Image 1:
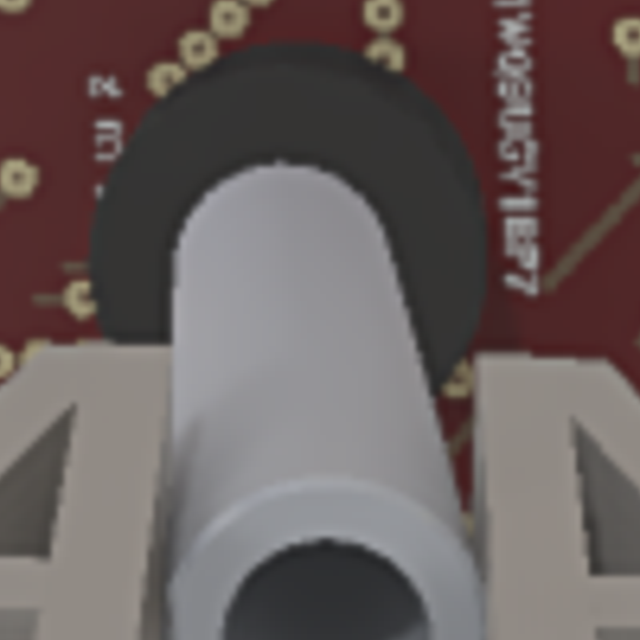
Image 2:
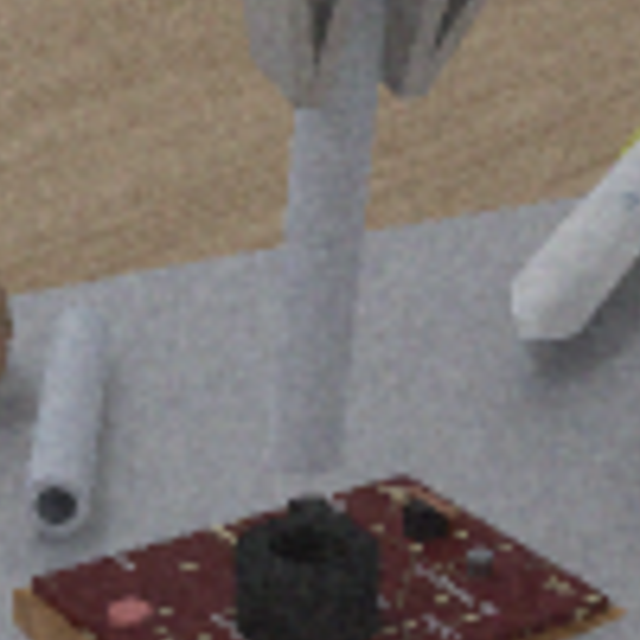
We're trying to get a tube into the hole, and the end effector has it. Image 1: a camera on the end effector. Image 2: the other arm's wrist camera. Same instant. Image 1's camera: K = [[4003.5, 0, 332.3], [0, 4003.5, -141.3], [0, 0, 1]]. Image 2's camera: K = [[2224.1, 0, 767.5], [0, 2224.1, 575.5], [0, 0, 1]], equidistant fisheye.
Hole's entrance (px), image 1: [286, 265]
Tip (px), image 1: [282, 271]
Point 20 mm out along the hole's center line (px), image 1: [269, 336]
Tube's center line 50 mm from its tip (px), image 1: [310, 507]
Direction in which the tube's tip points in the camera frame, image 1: [-0.03, -0.07, 1.00]
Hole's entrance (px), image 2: [307, 546]
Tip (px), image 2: [304, 460]
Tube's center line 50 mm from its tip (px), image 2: [336, 103]
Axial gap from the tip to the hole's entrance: 1.22 cm
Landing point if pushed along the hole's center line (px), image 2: [302, 540]
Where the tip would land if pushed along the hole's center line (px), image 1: [292, 231]

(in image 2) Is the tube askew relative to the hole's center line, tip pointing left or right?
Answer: Left

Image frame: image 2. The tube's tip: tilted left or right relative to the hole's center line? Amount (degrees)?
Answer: Left, 3°

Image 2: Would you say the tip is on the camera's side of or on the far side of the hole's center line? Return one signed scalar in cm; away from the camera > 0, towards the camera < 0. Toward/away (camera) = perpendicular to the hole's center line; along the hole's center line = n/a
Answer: 0.17

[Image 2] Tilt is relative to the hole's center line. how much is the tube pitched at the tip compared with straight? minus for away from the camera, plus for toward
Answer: +2°

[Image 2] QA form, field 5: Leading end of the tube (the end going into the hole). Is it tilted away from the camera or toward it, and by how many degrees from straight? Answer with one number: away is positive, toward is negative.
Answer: -2°

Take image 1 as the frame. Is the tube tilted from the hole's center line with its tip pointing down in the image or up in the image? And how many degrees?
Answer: 0°

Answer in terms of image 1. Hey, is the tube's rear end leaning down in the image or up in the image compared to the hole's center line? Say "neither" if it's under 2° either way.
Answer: neither

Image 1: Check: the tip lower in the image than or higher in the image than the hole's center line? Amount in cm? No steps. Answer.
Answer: Higher, 0.18 cm
